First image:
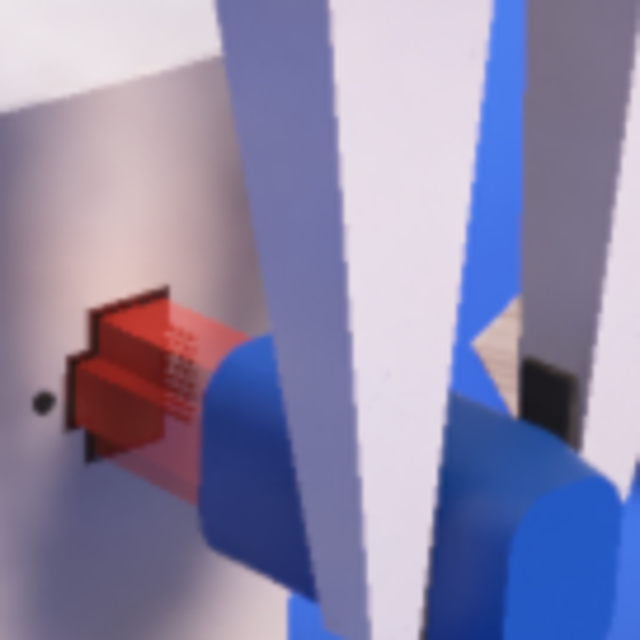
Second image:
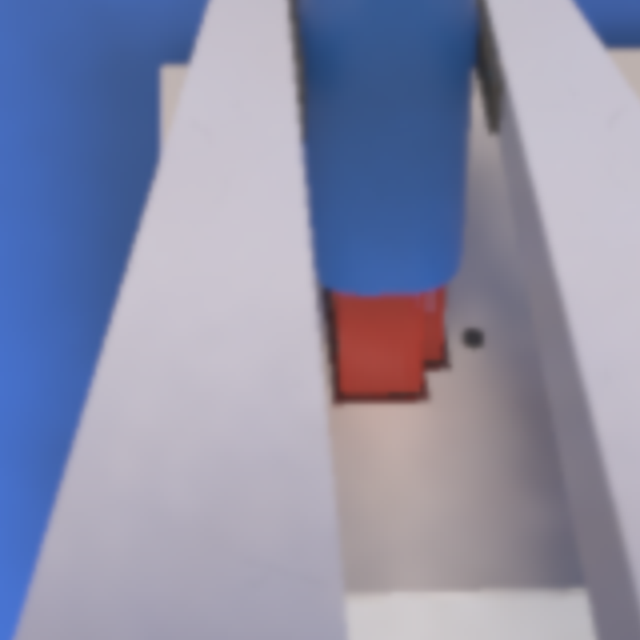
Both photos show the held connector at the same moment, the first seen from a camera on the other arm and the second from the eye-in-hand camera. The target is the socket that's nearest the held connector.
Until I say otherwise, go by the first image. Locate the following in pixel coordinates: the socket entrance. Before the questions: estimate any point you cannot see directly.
[126, 374]

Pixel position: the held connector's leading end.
[128, 375]

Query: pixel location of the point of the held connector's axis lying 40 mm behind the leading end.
[502, 554]

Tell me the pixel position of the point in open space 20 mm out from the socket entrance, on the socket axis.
[303, 459]

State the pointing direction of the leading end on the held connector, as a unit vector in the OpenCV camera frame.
[-0.59, -0.34, 0.73]

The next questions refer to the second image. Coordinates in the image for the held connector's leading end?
[374, 341]

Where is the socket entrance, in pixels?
[374, 342]

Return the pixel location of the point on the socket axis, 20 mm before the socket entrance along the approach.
[378, 175]

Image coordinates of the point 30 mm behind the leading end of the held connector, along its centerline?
[380, 79]

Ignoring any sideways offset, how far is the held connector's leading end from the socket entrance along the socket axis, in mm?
0.2 mm

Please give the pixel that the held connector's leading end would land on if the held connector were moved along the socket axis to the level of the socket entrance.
[374, 342]

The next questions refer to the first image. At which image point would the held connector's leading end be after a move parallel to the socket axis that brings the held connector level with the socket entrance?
[126, 375]

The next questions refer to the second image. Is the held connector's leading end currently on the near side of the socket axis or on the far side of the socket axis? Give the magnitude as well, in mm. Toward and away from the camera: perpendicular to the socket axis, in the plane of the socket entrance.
0.0 mm
